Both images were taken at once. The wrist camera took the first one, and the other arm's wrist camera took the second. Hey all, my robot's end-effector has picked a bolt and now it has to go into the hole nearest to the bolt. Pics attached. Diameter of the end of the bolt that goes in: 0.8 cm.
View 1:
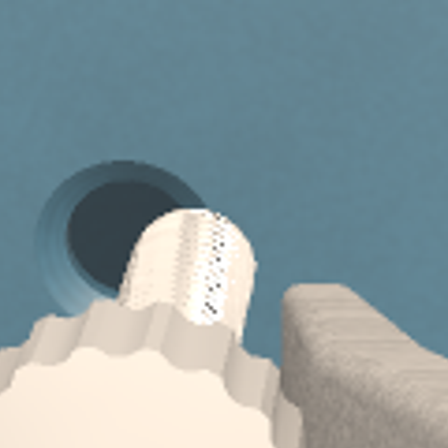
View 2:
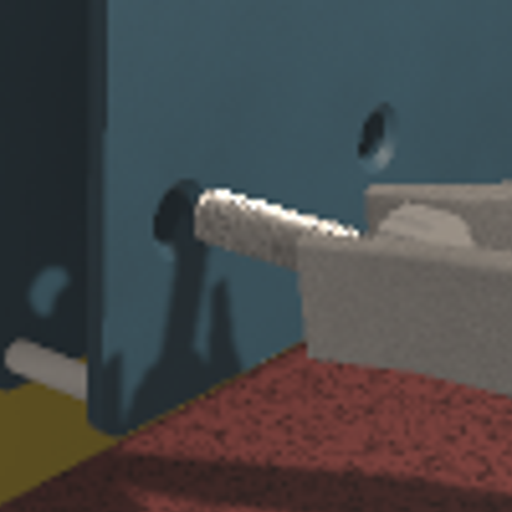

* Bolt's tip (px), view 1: (194, 264)
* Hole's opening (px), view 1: (126, 249)
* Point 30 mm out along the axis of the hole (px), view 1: (59, 437)
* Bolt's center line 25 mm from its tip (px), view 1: (148, 421)
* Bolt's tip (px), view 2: (209, 214)
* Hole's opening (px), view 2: (179, 219)
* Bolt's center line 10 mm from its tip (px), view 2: (265, 232)
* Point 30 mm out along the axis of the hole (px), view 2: (357, 276)
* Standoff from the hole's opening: 1.7 mm
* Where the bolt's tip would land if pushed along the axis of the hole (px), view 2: (199, 211)
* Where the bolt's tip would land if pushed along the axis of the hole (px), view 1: (196, 255)
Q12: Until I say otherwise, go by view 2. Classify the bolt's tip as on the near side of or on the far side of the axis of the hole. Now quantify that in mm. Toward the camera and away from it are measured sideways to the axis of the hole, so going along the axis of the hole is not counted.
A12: Far side, 4.1 mm
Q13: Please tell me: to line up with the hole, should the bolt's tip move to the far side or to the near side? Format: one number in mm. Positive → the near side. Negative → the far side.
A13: 4.1
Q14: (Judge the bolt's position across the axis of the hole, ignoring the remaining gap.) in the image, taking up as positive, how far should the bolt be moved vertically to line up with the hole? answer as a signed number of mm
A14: -1.9 mm
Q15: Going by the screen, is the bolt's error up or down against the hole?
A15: The error is up on the screen.
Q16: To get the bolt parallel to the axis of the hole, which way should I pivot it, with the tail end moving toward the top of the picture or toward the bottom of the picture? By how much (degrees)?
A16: 0.0 deg
